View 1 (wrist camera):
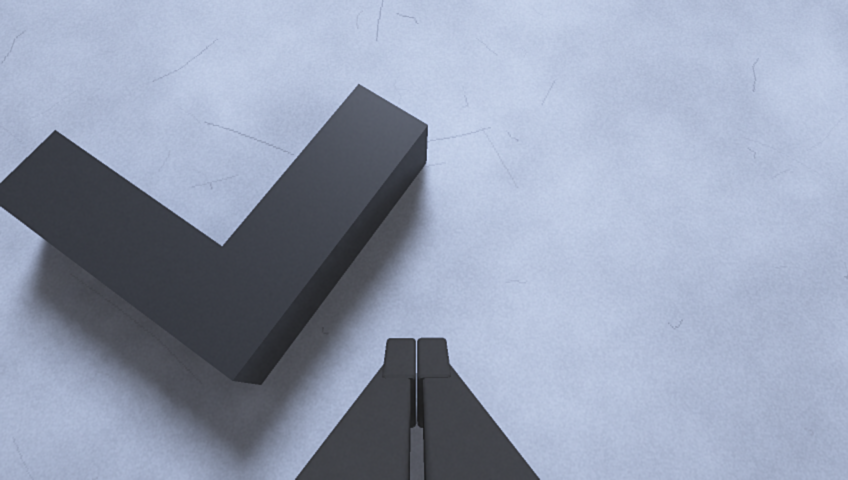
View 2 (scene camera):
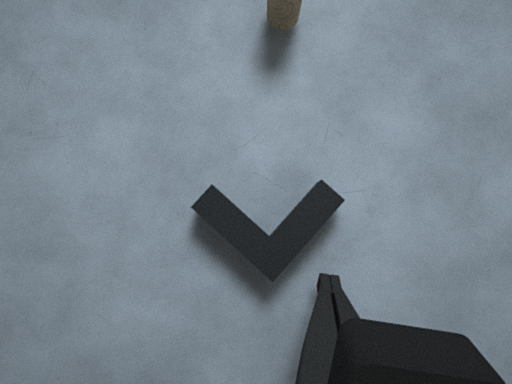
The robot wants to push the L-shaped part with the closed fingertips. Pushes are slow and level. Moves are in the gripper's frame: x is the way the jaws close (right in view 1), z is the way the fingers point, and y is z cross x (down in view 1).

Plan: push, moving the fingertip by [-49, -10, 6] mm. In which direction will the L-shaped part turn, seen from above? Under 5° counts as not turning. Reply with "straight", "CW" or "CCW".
CW

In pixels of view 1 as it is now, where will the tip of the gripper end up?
[224, 316]
